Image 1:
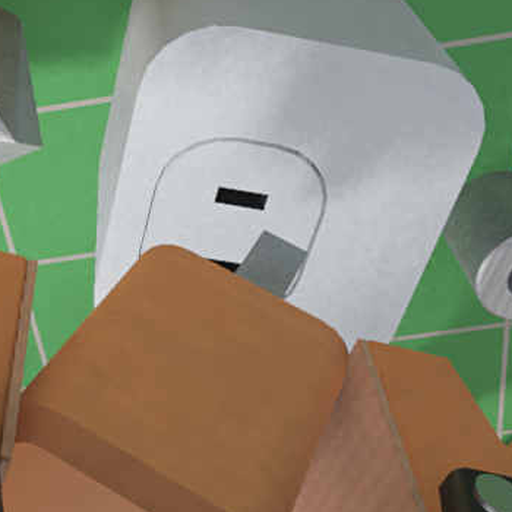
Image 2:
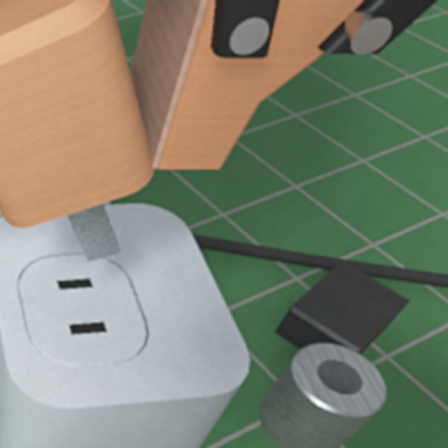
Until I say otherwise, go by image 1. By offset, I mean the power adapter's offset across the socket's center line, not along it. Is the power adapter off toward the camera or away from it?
toward

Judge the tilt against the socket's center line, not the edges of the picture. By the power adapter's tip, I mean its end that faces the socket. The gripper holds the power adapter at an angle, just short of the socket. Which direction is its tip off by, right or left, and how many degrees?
Right, 24 degrees

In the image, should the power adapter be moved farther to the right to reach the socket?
No

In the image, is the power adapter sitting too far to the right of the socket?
Yes

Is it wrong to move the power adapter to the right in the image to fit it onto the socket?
Yes

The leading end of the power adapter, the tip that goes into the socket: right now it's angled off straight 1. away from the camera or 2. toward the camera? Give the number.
1

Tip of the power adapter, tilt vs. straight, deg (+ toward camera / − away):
-10°

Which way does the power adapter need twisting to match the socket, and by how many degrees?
Counterclockwise, 6°

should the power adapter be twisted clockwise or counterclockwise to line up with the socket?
counterclockwise

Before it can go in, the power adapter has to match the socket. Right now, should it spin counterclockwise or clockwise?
counterclockwise
